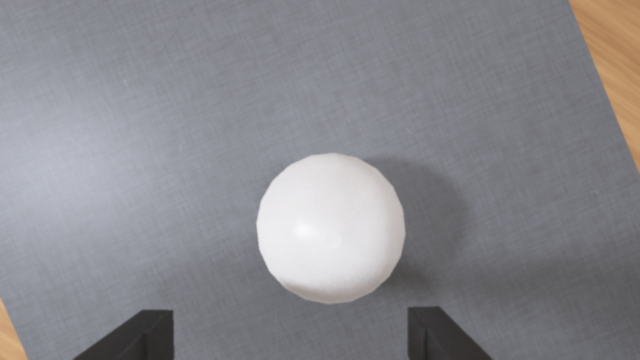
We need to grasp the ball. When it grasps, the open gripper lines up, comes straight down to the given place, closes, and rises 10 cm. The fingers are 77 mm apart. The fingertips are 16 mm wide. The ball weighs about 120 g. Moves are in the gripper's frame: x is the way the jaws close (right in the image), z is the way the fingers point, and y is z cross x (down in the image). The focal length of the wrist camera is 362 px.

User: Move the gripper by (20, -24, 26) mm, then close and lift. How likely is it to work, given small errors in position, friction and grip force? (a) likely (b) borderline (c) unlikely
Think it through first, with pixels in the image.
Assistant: Open fingertips: (250, 244) and (441, 241)
Their height above the table: 70 mm
Way in: clear.
The fingers overlap it by 2 mm from their tips.
They meet a corner or a slope.
That's too steep for friction to hold.
Answer: c

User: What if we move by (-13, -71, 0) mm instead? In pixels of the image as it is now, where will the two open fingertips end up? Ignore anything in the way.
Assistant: (130, 119) and (365, 117)

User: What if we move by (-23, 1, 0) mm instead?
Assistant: (106, 337) and (339, 334)

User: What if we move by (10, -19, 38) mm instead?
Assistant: (232, 251) and (409, 249)

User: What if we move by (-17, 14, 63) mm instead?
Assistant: (191, 305) and (343, 304)

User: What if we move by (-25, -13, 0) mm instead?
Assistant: (98, 295) and (331, 293)
